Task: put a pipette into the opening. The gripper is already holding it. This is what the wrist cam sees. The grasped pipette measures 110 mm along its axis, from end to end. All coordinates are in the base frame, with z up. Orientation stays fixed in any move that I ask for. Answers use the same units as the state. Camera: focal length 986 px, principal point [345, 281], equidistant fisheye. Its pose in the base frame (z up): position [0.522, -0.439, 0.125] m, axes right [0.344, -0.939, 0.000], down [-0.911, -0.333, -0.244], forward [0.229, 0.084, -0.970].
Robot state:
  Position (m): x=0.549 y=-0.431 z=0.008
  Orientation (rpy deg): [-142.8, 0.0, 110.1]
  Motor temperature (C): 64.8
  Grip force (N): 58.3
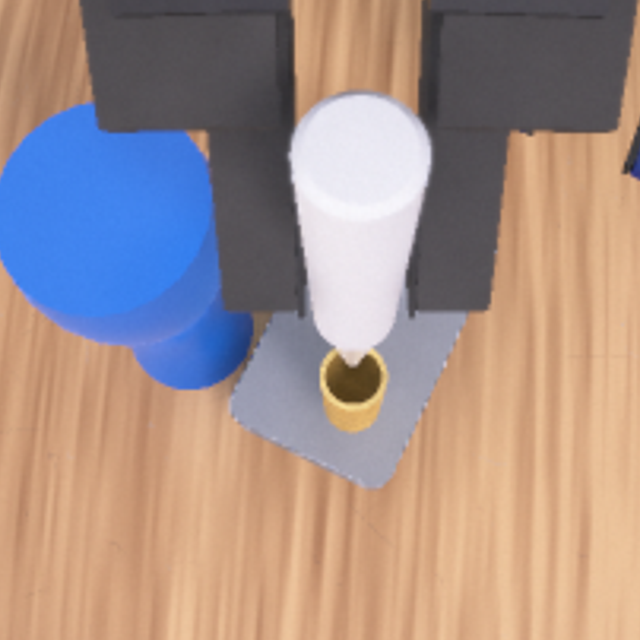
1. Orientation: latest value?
[-142.8, 0.0, 110.1]
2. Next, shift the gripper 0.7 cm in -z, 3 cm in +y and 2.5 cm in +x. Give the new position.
x=0.574 y=-0.401 z=0.001
